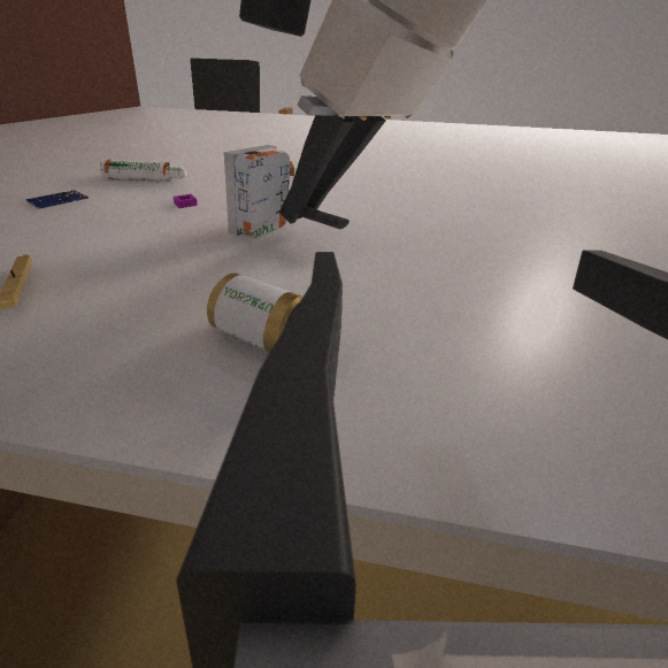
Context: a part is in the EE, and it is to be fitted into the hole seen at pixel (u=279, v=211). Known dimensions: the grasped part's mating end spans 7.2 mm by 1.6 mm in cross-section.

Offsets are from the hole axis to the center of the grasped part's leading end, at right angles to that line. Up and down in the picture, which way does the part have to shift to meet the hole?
Down
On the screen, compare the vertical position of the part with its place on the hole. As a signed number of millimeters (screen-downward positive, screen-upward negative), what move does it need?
+6 mm
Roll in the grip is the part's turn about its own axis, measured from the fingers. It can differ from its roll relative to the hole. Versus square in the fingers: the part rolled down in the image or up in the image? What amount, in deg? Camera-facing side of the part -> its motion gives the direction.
Hard to tell from this view: somewhere between 33° up and 16° down. A closer look or another angle would help.
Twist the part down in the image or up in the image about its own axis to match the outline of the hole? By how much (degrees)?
Unclear from this view: somewhere between 10° up and 40° down. A closer look or another angle would help.
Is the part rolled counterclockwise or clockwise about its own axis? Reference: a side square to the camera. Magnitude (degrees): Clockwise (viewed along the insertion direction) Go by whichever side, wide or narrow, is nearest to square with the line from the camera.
Hard to tell from this view: somewhere between 12° counterclockwise and 61° counterclockwise. I'd look again from closer, or from another side.
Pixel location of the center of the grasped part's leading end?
[283, 205]
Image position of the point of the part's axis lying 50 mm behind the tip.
[333, 221]
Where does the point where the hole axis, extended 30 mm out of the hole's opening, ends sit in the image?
[308, 221]
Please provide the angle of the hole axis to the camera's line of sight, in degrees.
52°
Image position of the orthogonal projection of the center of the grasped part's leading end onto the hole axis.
[280, 212]
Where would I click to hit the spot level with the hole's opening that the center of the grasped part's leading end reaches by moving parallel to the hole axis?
[281, 204]
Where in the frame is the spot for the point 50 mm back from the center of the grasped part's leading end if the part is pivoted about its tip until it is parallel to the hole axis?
[333, 221]
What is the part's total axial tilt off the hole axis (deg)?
0°
